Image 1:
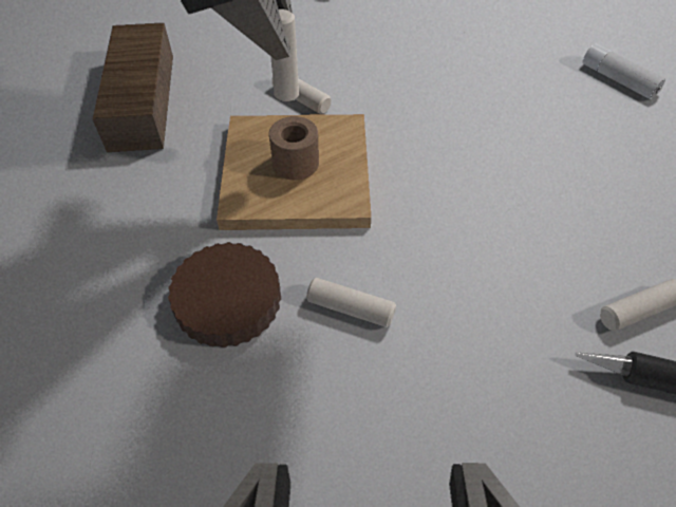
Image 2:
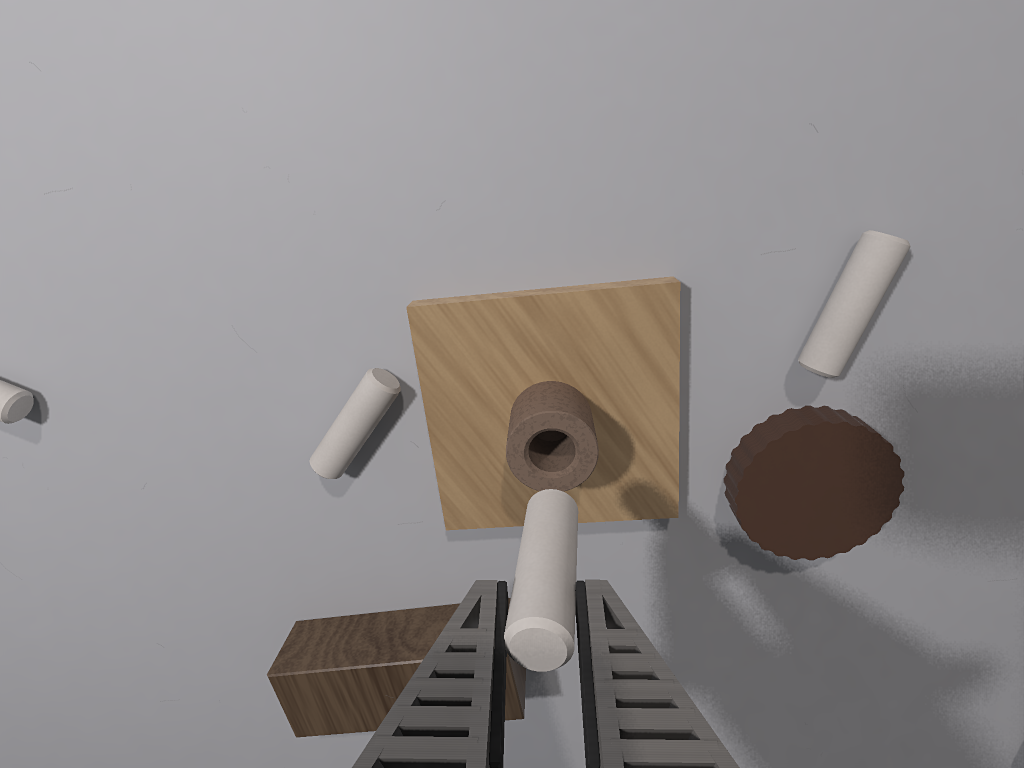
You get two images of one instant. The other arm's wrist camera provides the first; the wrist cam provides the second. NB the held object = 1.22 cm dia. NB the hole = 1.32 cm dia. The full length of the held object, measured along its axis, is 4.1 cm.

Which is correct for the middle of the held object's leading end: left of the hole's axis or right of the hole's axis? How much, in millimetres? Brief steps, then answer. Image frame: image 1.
Tip at [286, 95], hole at [293, 132]
Gap along the axis ≈ 23.6 mm
Pushed straight in, it lands at [289, 131]
Its miss has a component of 3.4 px left
Scale that way ≈ 1.91 px/mm
Offset = 3.4 / 1.91 = 1.8 mm
Final answer: left, 1.8 mm

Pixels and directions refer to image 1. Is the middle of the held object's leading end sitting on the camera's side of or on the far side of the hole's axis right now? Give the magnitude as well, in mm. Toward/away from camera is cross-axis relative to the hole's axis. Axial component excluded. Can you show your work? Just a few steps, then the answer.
Image 1: tip at [286, 95], hole at [293, 132]
Image 2: tip at [552, 508], hole at [552, 453]
Let g be the gap along the axis, d the offset away from image 1's camera, and s the offset to the right in image 1
s ≈ -1.8 mm
In image 1 it looks 17.7 mm out along the axis: 0.74 g + 0.67 d = 17.7
In image 2 it looks -0.2 mm across the axis (right is positive): -0.99 d - 0.13 s = -0.2
Solving: g = 23.5 mm, d = 0.4 mm
Final answer: far side, 0.4 mm

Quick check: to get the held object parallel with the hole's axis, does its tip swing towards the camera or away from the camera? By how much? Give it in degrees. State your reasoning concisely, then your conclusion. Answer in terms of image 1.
If it were straight, the held object would be seen about 51° from end-on
It's seen about 56° from end-on
Its back end leans 56 - 51 = 5° away from the camera, so its tip points towards the camera
Final answer: away, 5°
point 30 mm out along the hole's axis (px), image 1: [289, 85]
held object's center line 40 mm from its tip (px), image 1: [280, 17]
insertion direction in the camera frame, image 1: [0.00, 0.59, 0.81]
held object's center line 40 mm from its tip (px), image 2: [538, 644]
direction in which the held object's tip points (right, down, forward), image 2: [0.13, -0.37, 0.92]
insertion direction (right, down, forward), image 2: [0.05, -0.36, 0.93]
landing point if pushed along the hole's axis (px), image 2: [551, 459]
